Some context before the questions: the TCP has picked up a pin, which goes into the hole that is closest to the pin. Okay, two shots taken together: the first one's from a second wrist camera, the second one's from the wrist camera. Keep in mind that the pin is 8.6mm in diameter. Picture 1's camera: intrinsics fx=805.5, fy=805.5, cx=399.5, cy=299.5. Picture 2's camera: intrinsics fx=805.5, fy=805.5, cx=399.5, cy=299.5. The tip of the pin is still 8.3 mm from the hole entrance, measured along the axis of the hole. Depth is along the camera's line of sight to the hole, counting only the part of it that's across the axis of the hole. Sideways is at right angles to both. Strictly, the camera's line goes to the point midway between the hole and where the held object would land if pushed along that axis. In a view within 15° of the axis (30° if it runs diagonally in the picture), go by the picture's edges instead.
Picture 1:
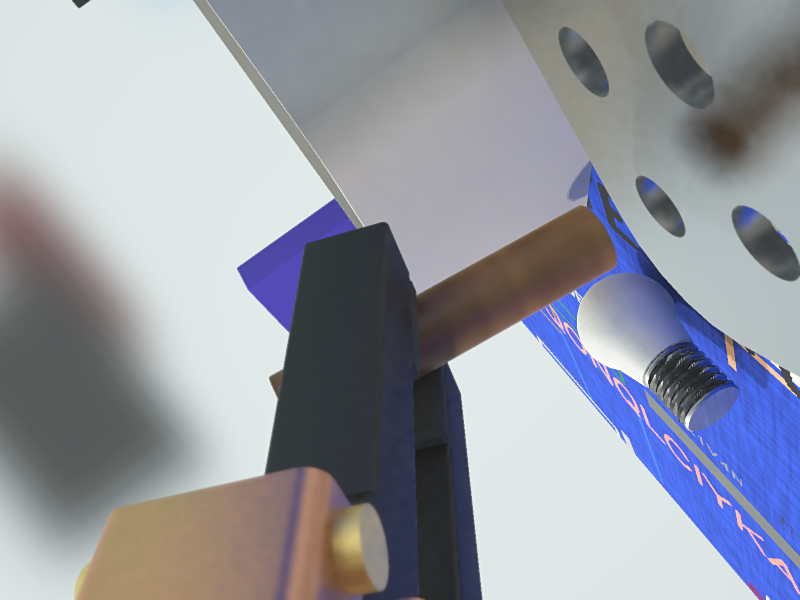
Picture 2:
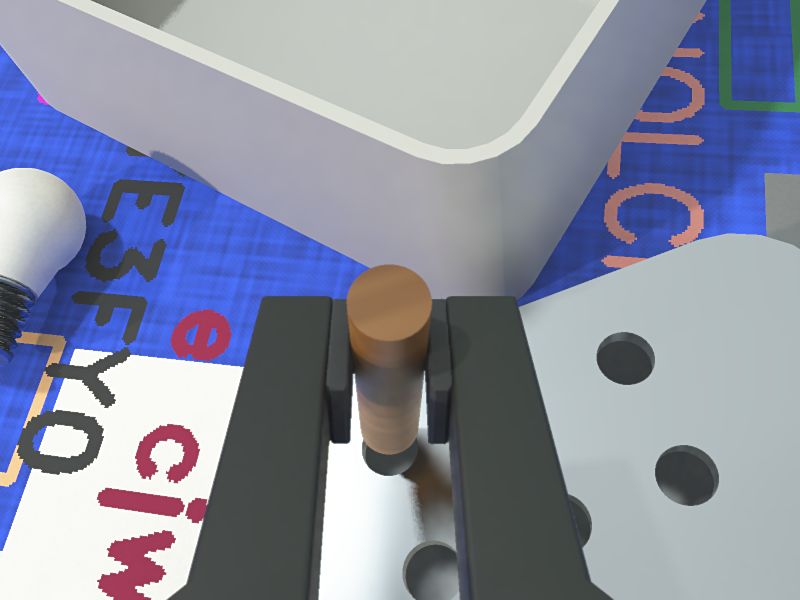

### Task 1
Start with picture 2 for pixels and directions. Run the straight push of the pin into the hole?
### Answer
No. Swing the pin's tail end 8° left and 4° to the far side, pivoting on its leading end. Move the pin 1 mm left. Then guide it straight in.
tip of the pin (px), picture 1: [595, 237]
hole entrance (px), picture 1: [659, 206]
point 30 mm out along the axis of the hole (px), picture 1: [453, 353]
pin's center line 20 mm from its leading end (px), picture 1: [449, 318]
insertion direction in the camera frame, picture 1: [0.81, -0.58, 0.00]
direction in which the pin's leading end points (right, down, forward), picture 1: [0.87, -0.48, 0.10]
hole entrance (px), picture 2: [389, 447]
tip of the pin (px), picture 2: [389, 425]
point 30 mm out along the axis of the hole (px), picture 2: [353, 380]
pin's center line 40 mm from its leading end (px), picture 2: [389, 307]
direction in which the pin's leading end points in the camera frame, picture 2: [-0.01, 0.44, 0.90]
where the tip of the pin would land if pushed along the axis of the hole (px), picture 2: [397, 441]
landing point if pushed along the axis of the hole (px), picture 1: [652, 196]
